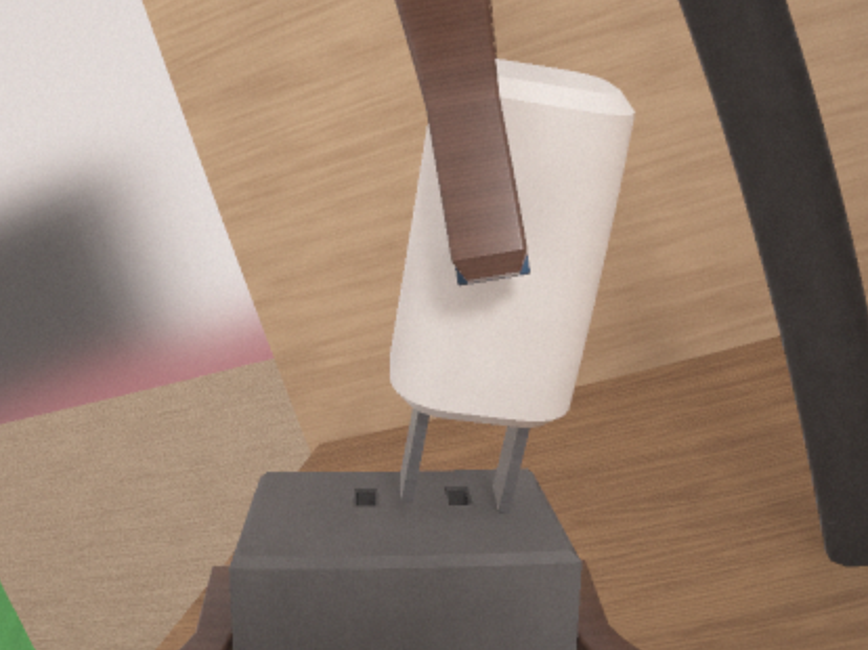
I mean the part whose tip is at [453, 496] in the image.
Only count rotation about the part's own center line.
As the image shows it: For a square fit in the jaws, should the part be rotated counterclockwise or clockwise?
Clockwise
